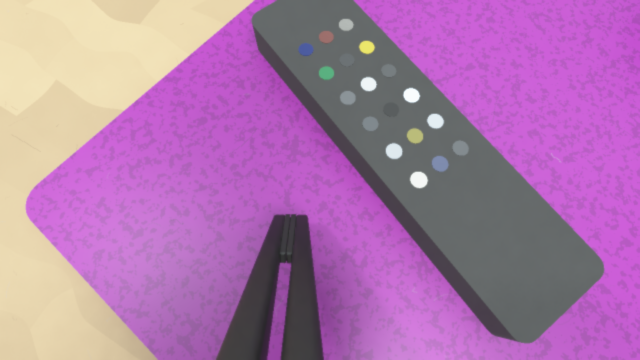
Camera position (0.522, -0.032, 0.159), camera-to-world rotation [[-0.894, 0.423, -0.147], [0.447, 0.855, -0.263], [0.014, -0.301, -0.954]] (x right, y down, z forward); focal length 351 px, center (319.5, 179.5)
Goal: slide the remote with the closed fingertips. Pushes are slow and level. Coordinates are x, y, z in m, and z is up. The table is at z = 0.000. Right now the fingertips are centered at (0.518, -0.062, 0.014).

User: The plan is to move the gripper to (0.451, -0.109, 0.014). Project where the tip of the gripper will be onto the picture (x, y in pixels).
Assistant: (376, 70)

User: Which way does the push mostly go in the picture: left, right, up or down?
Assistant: up

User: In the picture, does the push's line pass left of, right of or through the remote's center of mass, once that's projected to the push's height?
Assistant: Left of it

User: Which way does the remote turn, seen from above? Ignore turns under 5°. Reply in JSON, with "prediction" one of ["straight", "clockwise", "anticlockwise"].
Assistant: {"prediction": "clockwise"}
